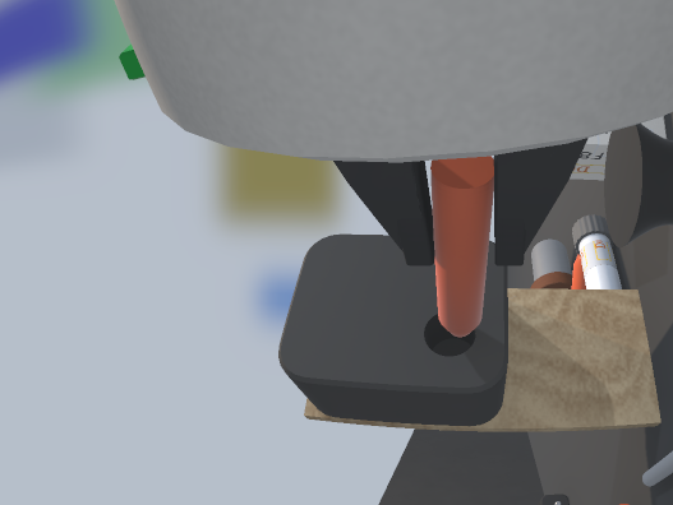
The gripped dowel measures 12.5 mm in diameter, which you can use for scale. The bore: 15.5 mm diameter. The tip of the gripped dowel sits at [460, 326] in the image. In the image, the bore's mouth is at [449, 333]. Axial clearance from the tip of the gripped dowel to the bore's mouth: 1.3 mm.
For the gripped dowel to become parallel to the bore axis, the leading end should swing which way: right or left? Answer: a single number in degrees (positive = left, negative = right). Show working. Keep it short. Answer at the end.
Leading end at [460, 326]
50 mm back along its center line: [462, 210]
If it were straight, that would be at [451, 210]
The difference has a component of 10.2 px right
At about 4.77 px/mm, that's 10.2 / 4.77 = 2.1 mm
Its back end leans asin(2.1 / 50) = 2° that way, so its leading end points left
Answer: -2
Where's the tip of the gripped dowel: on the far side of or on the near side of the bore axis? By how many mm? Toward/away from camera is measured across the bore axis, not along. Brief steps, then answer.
Leading end at [460, 326], bore at [449, 333]
Gap along the axis ≈ 1.3 mm
Pushed straight in, it lands at [460, 328]
Its miss has a component of 3.2 px to the far side
Scale that way ≈ 2.93 px/mm
Offset = 3.2 / 2.93 = 1.1 mm
Answer: Far side, 1.1 mm
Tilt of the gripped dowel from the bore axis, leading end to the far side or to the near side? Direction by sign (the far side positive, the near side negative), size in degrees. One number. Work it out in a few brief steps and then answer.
Leading end at [460, 326]
50 mm back along its center line: [462, 210]
If it were straight, that would be at [451, 210]
The difference has a component of 1.3 px to the near side
At about 3.46 px/mm, that's 1.3 / 3.46 = 0.4 mm
Its back end leans asin(0.4 / 50) = 0° that way
Answer: 0
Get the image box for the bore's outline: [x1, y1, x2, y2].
[423, 310, 475, 356]
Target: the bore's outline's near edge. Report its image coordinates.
[452, 356]
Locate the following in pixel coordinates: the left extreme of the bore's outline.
[424, 335]
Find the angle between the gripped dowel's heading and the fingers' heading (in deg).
4°
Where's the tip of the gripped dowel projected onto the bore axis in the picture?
[449, 330]
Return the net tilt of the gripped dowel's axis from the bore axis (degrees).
2°
